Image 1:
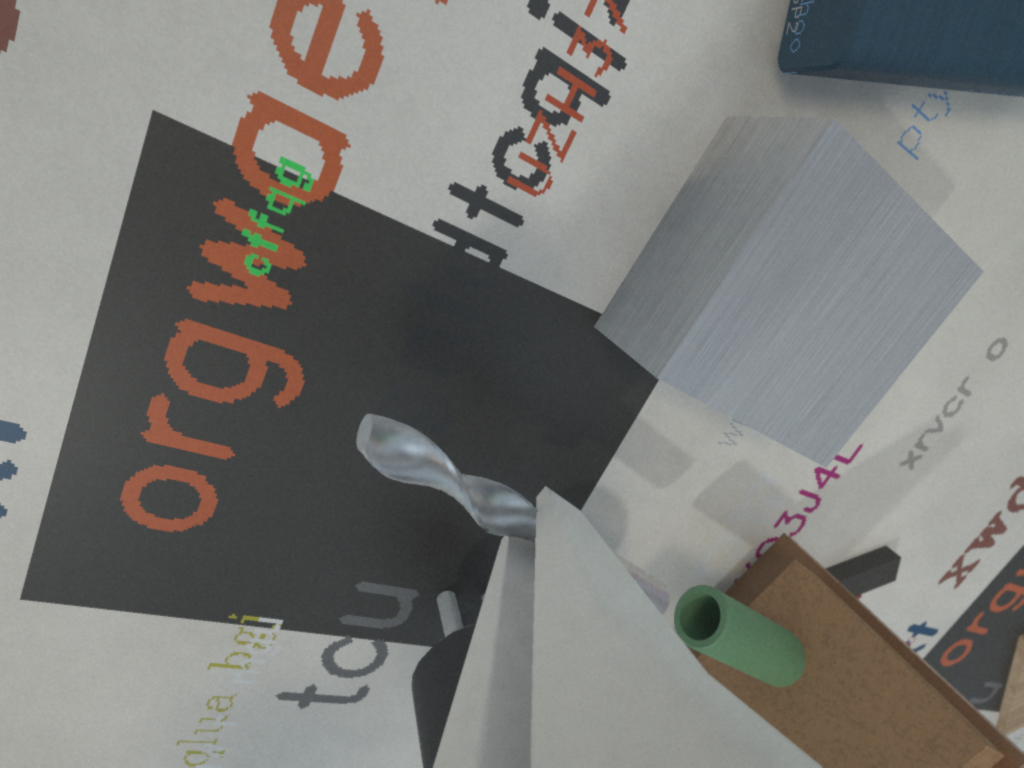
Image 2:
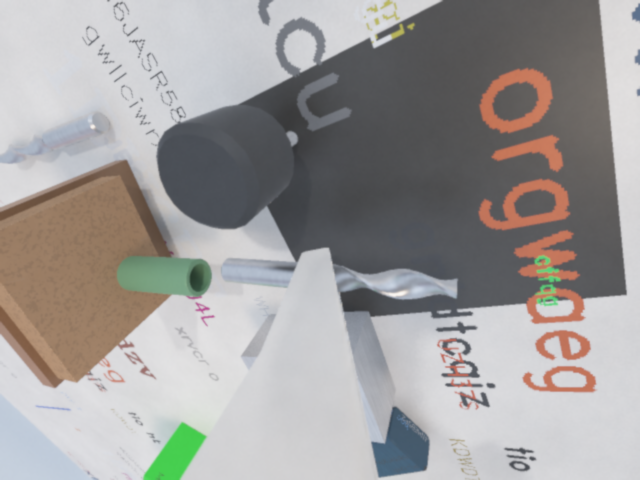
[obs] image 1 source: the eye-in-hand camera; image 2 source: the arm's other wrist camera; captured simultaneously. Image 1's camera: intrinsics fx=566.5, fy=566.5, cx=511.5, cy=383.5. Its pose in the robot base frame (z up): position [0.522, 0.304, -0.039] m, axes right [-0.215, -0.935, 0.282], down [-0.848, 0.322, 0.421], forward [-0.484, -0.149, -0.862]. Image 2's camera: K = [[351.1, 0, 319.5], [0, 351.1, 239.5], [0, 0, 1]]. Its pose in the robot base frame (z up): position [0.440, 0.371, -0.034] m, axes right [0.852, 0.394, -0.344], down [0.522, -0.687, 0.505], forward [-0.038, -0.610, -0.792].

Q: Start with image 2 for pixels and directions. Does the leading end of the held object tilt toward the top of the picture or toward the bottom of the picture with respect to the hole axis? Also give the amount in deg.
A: 1° up
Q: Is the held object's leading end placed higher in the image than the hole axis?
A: yes
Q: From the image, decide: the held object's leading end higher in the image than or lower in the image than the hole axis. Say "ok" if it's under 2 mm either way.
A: higher
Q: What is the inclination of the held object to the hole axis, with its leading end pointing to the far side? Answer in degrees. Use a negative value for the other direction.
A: -2
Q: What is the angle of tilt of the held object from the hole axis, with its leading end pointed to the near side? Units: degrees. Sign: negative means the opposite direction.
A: 2
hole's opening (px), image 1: [699, 615]
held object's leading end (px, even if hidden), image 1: [654, 600]
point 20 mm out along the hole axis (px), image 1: [646, 588]
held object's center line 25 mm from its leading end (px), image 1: [582, 558]
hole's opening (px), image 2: [199, 277]
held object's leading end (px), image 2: [227, 269]
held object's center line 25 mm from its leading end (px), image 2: [287, 274]
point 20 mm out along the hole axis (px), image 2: [243, 280]
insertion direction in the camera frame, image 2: [-0.92, -0.01, 0.39]
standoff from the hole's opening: 12 mm
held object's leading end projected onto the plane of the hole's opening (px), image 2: [200, 268]
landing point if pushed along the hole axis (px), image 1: [686, 616]
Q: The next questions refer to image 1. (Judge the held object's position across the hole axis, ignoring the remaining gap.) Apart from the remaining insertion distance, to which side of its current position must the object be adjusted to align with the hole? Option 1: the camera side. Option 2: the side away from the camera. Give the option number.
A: 1
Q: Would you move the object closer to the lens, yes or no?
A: Yes
